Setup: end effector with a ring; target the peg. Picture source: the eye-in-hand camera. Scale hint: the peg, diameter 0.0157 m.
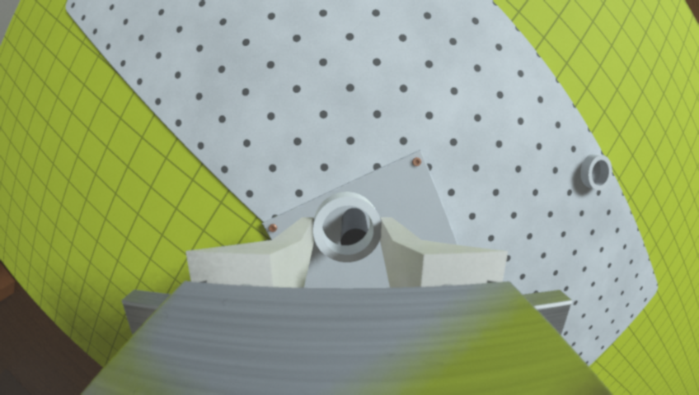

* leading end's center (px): [345, 223]
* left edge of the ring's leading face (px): [313, 225]
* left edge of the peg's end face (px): [340, 243]
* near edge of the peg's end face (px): [355, 228]
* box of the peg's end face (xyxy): [340, 228, 370, 256]
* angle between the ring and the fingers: 5 deg
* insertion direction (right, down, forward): [0.00, -0.23, 0.97]
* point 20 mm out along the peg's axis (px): [356, 257]
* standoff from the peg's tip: 27 mm
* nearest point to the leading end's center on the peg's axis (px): [357, 264]
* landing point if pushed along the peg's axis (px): [346, 207]

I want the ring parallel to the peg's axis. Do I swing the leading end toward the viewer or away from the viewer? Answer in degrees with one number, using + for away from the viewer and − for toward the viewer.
-1

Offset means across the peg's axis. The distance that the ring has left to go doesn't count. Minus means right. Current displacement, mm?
4 mm

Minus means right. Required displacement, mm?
-4 mm

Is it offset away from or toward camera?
Toward

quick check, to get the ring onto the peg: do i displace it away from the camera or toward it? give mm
away from the camera, 19 mm

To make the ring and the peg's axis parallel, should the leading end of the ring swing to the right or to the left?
right

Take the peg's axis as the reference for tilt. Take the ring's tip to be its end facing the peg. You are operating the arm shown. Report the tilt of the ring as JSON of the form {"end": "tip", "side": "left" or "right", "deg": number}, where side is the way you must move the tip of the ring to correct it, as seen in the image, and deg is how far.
{"end": "tip", "side": "right", "deg": 4}
